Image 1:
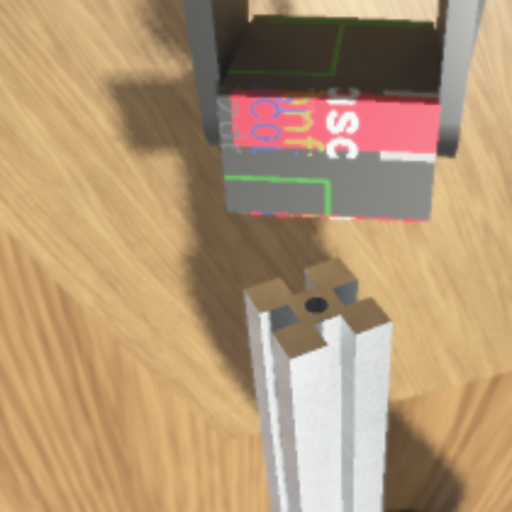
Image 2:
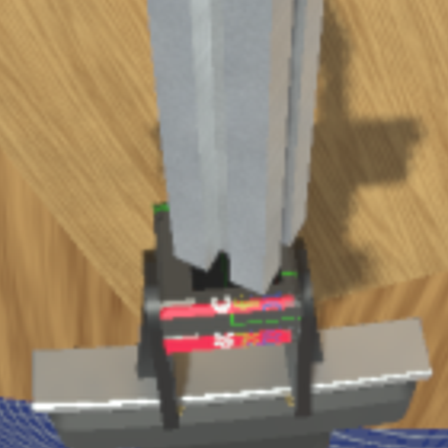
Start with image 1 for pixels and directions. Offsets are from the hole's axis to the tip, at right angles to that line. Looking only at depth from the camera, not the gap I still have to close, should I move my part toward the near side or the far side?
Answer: Toward the far side.
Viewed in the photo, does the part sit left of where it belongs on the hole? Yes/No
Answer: Yes
